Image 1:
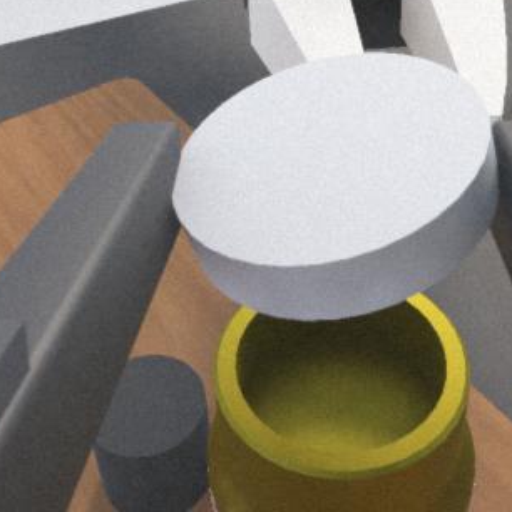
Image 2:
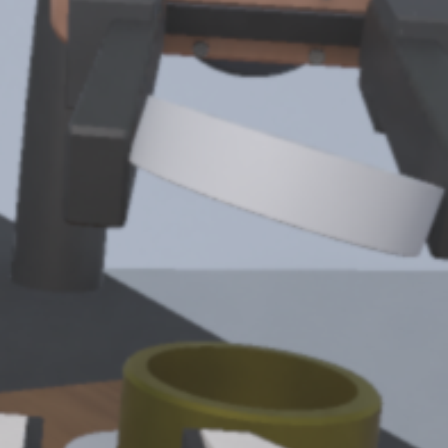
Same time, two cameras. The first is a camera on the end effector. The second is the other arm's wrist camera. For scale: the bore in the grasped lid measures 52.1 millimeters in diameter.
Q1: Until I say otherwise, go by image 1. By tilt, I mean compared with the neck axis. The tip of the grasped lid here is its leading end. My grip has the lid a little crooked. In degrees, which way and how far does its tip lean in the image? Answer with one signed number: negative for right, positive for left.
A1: -13°
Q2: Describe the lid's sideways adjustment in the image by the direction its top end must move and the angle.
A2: Right, 13°
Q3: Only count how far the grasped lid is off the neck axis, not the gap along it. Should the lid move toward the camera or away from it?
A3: toward
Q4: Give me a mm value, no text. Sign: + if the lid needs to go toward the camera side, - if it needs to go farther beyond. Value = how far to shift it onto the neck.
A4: 7.4
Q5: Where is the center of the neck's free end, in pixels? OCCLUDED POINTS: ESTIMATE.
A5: (340, 358)
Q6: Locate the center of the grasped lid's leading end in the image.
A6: (341, 198)
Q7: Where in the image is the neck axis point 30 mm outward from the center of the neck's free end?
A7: (340, 247)
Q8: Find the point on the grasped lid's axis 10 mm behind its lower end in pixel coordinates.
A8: (329, 156)
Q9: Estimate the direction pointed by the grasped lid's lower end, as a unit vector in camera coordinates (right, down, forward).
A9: [0.26, 0.79, 0.56]
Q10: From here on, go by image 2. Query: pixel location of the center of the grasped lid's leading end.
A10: (269, 205)
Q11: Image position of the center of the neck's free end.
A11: (250, 375)
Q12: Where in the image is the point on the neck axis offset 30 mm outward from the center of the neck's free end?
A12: (265, 226)
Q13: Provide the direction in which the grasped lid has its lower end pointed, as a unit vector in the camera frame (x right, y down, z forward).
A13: [-0.30, 0.94, 0.14]
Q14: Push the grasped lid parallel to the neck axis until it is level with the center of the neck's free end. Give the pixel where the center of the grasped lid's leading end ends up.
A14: (251, 385)
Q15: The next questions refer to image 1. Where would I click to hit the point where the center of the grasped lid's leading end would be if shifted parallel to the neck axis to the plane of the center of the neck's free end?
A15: (341, 328)
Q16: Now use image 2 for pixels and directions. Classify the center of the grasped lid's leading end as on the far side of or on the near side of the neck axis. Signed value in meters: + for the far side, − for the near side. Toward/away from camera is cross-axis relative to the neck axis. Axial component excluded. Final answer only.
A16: -0.0074
